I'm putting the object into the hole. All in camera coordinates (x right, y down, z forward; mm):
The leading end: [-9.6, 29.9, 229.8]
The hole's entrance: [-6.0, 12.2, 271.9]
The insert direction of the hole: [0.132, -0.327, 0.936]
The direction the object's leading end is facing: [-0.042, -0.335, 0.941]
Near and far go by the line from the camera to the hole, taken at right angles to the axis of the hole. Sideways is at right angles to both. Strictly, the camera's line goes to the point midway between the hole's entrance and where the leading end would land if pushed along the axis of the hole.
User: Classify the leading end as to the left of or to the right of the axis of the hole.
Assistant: Right

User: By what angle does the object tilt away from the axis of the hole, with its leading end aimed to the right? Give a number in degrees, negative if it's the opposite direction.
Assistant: -9

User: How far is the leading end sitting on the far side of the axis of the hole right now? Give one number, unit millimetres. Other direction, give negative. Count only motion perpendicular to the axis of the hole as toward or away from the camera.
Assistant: 1.8
